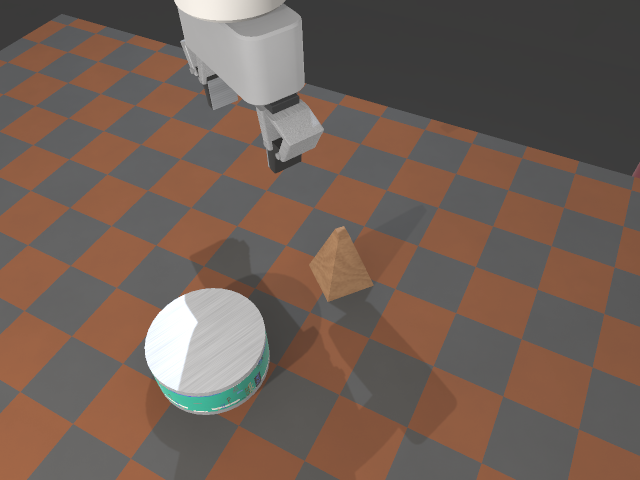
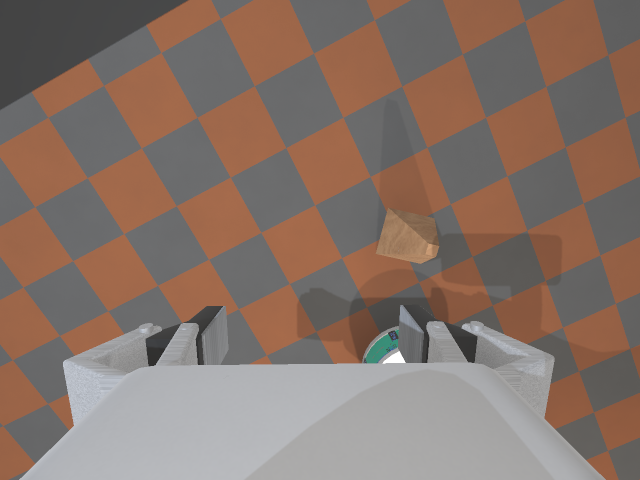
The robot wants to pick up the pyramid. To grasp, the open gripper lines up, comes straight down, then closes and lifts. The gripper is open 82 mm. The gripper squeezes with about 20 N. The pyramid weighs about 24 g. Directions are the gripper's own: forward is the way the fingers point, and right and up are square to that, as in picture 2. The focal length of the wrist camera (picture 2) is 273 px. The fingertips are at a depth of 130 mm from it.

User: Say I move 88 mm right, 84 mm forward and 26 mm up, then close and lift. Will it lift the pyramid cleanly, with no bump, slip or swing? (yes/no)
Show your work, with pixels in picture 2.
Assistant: Open fingertips: (374, 241) and (479, 241)
Their height above the table: 30 mm
Way in: clear.
The fingers overlap it by 27 mm from their tips.
Width at the pads: 26 mm
Once gripped, the pads press on it about 20° from head-on.
Weight: about 24 g
Center of mass: (411, 239), 1 mm horizontally from the middle of where it's gripped
The pads can hold that.
Answer: yes

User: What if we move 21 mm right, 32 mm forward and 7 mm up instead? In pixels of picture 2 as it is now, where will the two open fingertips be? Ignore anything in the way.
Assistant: (279, 289) and (417, 288)

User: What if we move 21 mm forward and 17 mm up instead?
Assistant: (237, 279) and (388, 279)

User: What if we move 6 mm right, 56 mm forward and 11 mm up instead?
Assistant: (261, 270) and (382, 270)

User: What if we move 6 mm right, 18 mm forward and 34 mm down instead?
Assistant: (250, 367) and (395, 366)

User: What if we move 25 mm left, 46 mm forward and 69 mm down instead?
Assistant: (217, 387) and (337, 386)

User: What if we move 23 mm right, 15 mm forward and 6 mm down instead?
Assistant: (280, 323) and (432, 322)

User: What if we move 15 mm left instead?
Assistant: (195, 328) and (367, 326)

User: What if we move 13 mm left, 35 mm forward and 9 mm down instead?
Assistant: (225, 312) and (359, 312)
